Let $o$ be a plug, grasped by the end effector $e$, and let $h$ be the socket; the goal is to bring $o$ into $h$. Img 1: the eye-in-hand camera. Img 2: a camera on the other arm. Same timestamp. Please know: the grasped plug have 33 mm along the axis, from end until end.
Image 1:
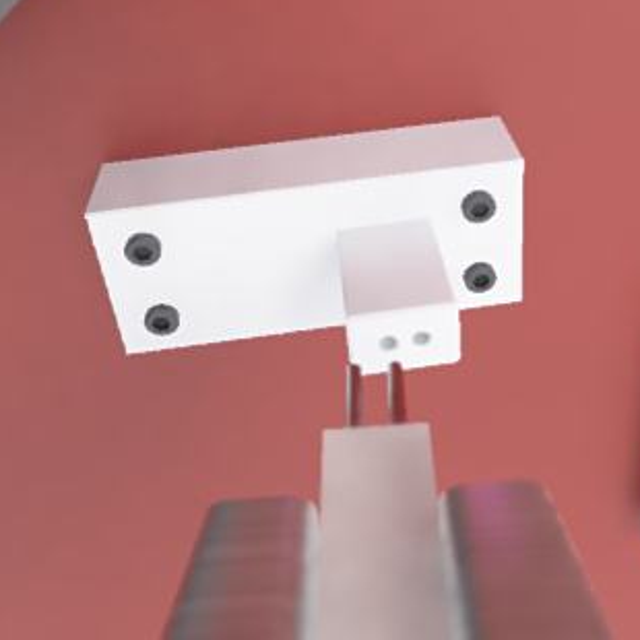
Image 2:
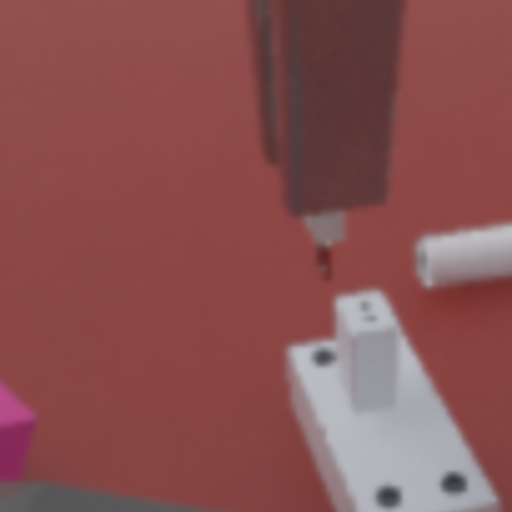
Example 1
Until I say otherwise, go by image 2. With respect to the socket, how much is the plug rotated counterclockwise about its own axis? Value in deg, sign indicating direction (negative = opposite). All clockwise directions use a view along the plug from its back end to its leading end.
-1
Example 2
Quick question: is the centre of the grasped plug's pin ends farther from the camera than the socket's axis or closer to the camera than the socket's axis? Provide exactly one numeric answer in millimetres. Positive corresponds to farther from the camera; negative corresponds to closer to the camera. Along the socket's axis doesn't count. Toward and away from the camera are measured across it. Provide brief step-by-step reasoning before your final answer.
Image 2: leading end at (324, 273), socket at (367, 311)
Image 1: leading end at (374, 367), socket at (404, 342)
Let g be the gap along the axis, d the offset away from image 2's camera, and s the offset to the right in image 2
s ≈ -6.6 mm
In image 2 it looks 6.2 mm out along the axis: 0.84 g + 0.54 d + 0.01 s = 6.2
In image 1 it looks -3.0 mm across the axis (right is positive): 0.94 d - 0.34 s = -3.0
Solving: g = 11.0 mm, d = -5.6 mm
Answer: -5.6
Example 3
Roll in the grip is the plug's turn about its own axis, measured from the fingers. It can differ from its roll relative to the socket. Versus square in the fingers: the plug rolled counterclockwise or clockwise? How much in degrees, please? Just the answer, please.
0 degrees
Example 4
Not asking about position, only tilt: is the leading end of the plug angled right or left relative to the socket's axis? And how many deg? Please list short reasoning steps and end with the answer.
Leading end at (324, 273)
10 mm back along its center line: (323, 219)
If it were straight, that would be at (322, 217)
The difference has a component of 1.2 px right
At about 6.55 px/mm, that's 1.2 / 6.55 = 0.2 mm
Its back end leans asin(0.2 / 10) = 1° that way, so its leading end points left
Answer: left, 1 degree
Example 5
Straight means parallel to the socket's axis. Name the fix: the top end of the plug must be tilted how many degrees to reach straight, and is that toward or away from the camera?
5 degrees away from the camera
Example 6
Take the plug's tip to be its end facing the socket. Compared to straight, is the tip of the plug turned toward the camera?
No
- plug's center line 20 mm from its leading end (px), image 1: (383, 588)
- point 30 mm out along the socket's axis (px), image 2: (363, 146)
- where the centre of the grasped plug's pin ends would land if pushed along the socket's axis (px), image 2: (327, 332)
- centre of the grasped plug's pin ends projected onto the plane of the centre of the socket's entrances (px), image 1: (362, 287)
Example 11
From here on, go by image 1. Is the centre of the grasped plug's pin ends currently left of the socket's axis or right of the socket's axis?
left
